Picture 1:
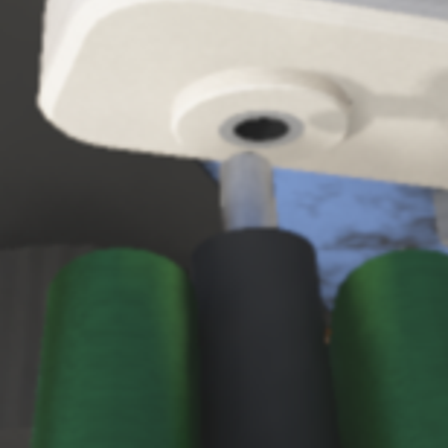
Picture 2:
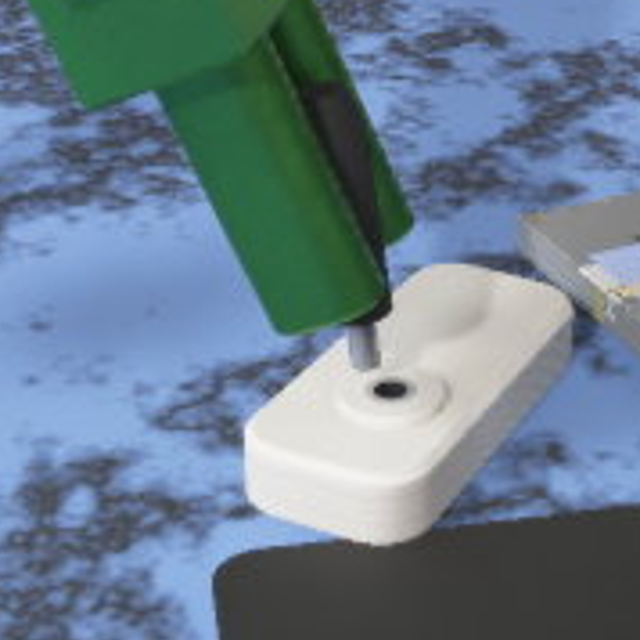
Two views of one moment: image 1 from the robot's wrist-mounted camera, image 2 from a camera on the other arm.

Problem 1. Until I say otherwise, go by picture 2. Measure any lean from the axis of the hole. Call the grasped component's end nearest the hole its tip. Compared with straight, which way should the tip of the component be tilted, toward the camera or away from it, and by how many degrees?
Away from the camera, 3°
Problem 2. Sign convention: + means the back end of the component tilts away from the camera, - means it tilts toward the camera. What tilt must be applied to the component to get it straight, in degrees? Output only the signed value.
-3
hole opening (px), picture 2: (391,390)
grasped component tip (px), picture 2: (367,367)
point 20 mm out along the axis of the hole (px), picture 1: (271,311)
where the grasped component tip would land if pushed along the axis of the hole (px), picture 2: (367,394)
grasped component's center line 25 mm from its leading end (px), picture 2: (347,238)
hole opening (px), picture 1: (261,129)
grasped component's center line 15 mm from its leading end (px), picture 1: (256,296)
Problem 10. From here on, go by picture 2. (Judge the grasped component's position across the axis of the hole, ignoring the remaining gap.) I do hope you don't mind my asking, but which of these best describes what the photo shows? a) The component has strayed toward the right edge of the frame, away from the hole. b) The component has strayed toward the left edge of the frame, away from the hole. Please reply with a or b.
b
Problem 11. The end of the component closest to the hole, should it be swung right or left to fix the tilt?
It should be swung left.
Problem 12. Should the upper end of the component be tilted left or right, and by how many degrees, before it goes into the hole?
Right, 7 degrees
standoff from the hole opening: 6 mm
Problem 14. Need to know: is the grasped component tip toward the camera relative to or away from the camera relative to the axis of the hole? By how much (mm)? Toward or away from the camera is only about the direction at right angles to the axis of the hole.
toward, 1 mm
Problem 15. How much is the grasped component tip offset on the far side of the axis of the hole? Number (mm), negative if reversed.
-1
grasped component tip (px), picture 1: (245,161)
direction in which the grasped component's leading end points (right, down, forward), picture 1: [-0.03, -0.74, 0.67]
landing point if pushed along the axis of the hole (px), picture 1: (243,113)
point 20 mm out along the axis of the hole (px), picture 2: (390,291)
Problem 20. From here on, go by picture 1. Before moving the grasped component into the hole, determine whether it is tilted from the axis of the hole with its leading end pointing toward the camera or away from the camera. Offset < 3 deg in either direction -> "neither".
away
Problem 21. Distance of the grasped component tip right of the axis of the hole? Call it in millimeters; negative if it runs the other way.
-2
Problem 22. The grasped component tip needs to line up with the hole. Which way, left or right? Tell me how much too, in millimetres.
right, 2 mm
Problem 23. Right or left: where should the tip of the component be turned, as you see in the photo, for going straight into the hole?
right
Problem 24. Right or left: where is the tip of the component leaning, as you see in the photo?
left
